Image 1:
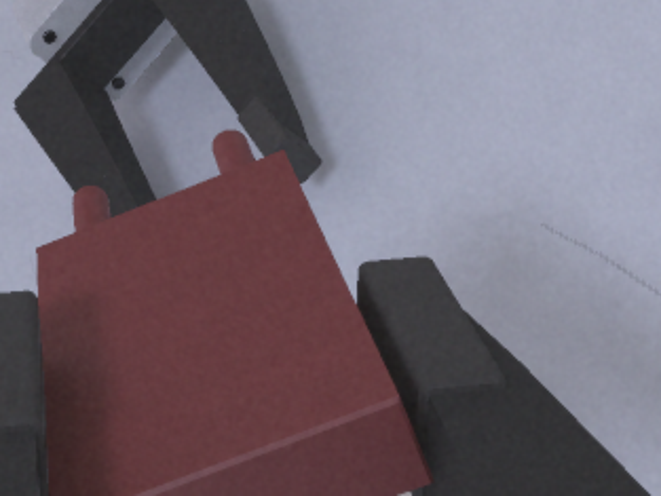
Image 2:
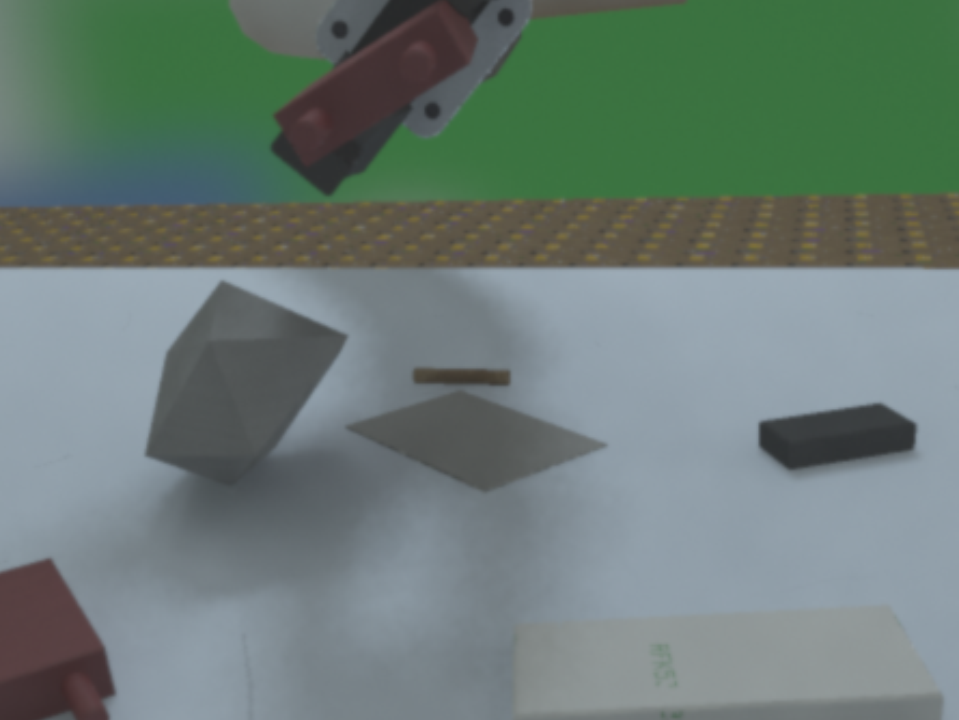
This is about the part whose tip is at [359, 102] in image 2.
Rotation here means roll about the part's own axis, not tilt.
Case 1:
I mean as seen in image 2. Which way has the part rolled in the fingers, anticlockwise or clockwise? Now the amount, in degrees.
19° clockwise
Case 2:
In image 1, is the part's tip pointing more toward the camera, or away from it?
away
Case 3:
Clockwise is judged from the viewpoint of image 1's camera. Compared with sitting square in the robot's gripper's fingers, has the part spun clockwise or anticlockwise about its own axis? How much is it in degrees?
19° anticlockwise
